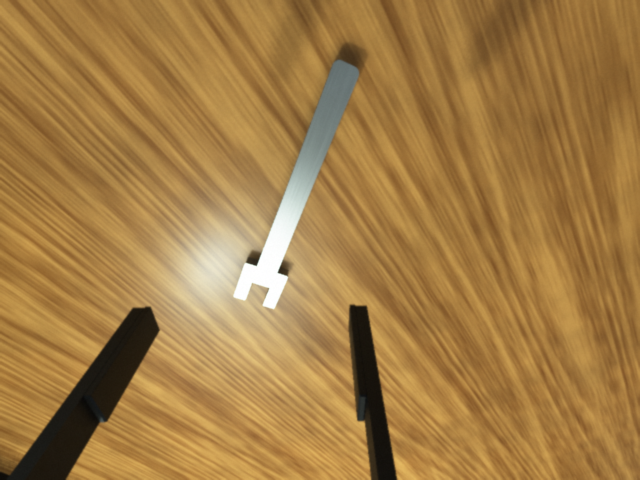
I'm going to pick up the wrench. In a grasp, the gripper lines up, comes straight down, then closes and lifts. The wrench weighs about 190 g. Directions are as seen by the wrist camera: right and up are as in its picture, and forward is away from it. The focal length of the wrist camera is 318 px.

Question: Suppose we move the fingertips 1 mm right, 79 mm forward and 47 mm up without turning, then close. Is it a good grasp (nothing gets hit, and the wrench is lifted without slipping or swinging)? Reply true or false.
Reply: true

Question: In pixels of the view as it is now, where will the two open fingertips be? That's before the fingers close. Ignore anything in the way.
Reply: [219, 217] and [339, 215]

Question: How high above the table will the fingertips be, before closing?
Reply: 5 mm

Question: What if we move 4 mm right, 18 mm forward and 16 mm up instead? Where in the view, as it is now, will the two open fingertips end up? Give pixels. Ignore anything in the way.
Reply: [184, 275] and [353, 273]

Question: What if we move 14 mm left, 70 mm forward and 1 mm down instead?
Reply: [190, 293] and [315, 292]
